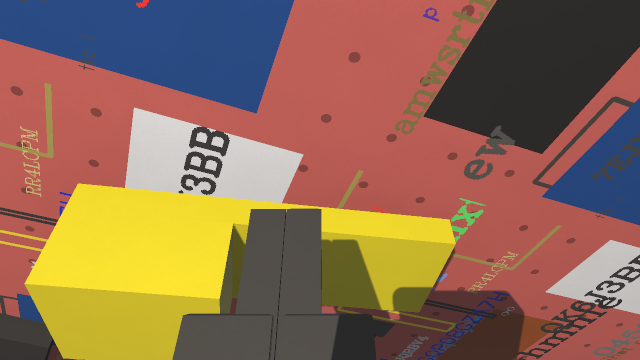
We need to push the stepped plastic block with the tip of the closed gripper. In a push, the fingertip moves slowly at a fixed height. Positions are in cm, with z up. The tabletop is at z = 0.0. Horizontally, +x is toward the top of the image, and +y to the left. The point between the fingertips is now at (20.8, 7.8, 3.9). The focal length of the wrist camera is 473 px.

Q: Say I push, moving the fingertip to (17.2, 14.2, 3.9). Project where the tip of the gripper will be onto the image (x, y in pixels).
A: (101, 301)

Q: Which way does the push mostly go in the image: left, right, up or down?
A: left

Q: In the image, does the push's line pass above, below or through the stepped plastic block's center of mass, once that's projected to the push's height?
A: Above it

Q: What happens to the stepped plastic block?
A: It slides, and turns counterclockwise by about 15° (seen from above).
